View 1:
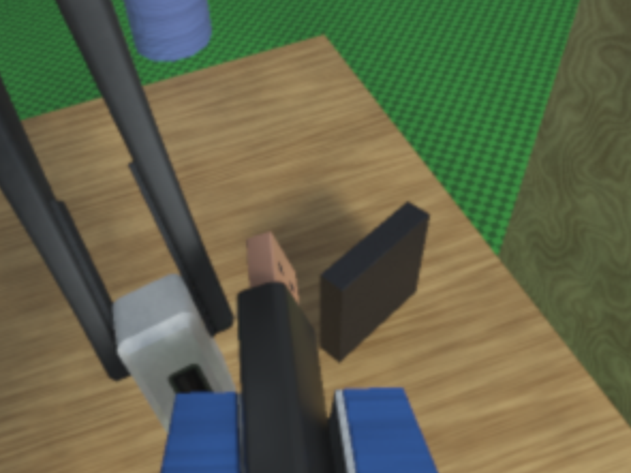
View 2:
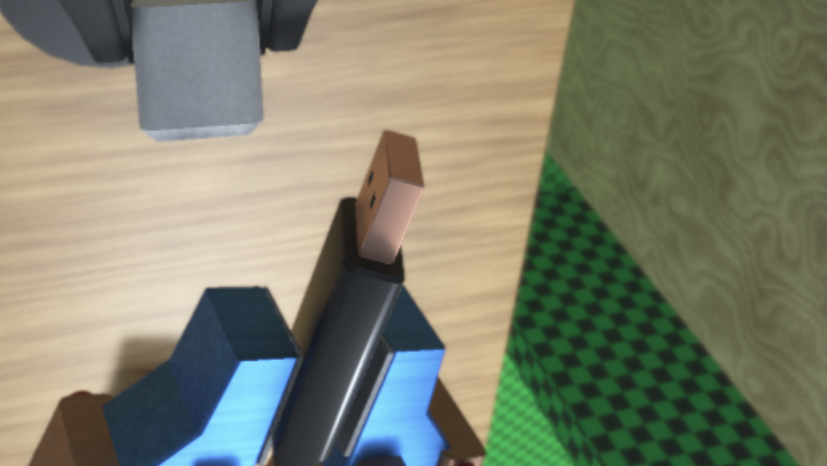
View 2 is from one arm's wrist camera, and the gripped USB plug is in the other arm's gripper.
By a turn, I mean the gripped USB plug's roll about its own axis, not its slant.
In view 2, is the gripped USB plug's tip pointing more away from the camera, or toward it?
Toward
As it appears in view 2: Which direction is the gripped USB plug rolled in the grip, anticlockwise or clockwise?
Clockwise
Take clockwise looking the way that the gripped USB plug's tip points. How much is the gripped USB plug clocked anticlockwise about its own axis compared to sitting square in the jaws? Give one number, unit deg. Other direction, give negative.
23
